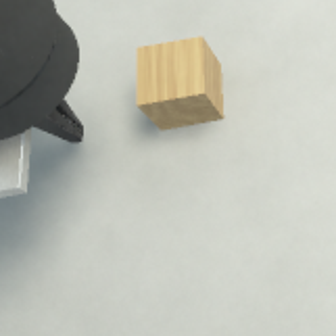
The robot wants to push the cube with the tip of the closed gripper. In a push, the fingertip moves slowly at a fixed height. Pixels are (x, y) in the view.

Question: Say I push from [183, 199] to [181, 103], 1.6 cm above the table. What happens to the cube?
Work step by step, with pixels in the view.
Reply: In the view, it goes mostly up.
The center of mass is at [181, 84].
The push's line passes through the center of mass.
Pushing up, through the center of mass, slides it with almost no turn.
Answer: It slides along with almost no turn.
